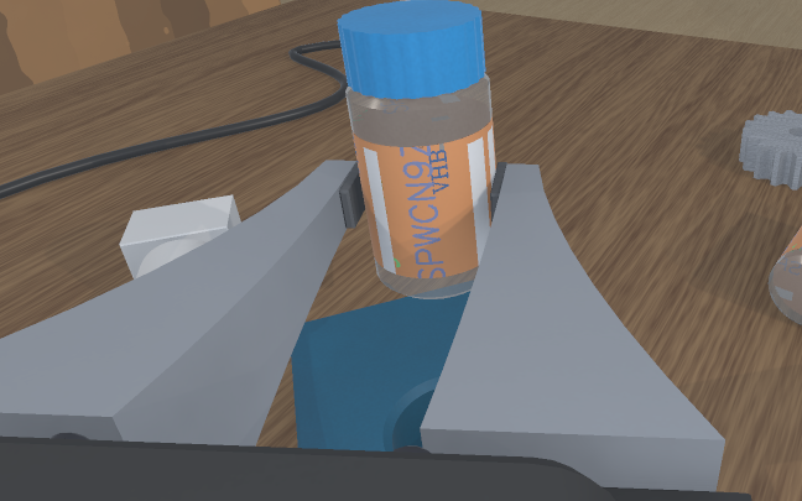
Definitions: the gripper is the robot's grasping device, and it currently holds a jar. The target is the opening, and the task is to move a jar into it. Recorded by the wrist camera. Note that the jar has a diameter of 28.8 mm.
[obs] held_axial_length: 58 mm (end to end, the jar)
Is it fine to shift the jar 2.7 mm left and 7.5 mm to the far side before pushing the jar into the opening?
Not yet. That move goes the wrong way. Swing the jar's top 2 degrees to the near side, pivoting on its lower end. Move the jar 2.7 mm left and 7.5 mm to the near side. Then guide it straight in.
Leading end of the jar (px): [440, 266]
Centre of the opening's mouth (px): [451, 423]
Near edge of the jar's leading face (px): [445, 298]
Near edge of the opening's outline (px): [458, 473]
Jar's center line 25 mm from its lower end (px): [429, 170]
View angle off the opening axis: 42 degrees
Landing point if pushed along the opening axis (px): [458, 399]
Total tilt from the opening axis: 2 degrees
